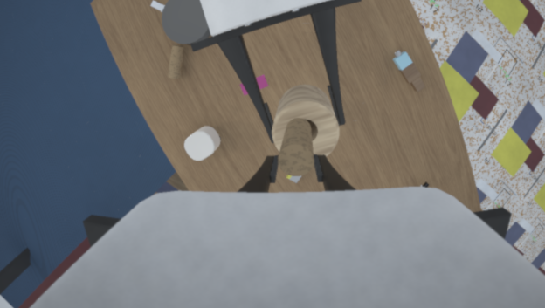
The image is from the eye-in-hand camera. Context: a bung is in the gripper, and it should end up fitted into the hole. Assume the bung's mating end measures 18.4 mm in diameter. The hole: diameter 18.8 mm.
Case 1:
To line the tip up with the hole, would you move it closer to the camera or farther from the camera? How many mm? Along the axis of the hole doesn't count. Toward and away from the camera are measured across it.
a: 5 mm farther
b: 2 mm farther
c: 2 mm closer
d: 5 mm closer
a

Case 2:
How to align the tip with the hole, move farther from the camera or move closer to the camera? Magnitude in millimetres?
Farther, 5 mm
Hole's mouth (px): (304, 131)
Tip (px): (298, 129)
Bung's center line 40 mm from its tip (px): (296, 156)
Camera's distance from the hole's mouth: 20.8 cm
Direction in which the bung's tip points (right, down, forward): [0.04, -0.35, 0.94]
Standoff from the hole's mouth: 8 mm
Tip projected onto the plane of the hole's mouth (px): (298, 125)
